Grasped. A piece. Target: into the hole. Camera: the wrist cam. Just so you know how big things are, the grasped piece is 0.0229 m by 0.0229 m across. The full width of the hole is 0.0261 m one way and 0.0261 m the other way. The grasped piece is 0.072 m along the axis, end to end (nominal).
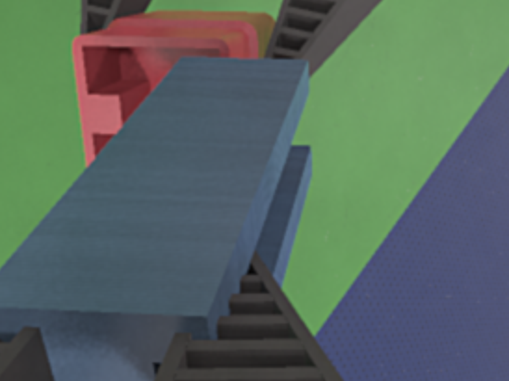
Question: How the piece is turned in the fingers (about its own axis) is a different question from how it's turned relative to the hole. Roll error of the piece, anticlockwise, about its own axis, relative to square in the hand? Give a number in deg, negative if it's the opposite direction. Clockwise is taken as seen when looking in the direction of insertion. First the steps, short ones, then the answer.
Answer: Across its leading end, its midline runs from (189, 115) to (310, 119)
Square in the fingers, that would run from (189, 114) to (310, 120)
So it's rolled about 1° anticlockwise
Answer: 1
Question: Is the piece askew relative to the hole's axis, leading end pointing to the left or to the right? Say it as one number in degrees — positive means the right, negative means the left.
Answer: 2
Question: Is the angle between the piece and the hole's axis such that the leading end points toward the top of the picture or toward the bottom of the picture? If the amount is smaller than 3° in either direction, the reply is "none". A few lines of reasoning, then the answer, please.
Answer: Leading end at (249, 117)
50 mm back along its center line: (172, 272)
If it were straight, that would be at (174, 201)
The difference has a component of 74.8 px toward the bottom of the picture
At about 7.47 px/mm, that's 74.8 / 7.47 = 10.0 mm
Its back end leans asin(10.0 / 50) = 12° that way, so its leading end points toward the top of the picture
Answer: Up
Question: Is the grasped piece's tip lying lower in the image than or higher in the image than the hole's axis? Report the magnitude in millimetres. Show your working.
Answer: Leading end at (249, 117), hole at (156, 115)
Gap along the axis ≈ 4.0 mm
Pushed straight in, it lands at (253, 113)
Its miss has a component of 3.1 px toward the top of the picture
Scale that way ≈ 5.15 px/mm
Offset = 3.1 / 5.15 = 0.6 mm
Answer: Higher, 0.6 mm
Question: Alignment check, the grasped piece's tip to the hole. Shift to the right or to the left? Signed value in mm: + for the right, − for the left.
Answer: -19.0
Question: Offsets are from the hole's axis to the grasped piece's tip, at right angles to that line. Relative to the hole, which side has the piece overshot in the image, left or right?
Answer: Right
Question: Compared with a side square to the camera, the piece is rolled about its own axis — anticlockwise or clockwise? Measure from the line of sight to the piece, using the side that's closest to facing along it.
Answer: Anticlockwise
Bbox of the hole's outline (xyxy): [83, 45, 225, 181]
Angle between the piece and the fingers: 8°
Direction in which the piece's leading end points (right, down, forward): [0.06, -0.53, 0.85]
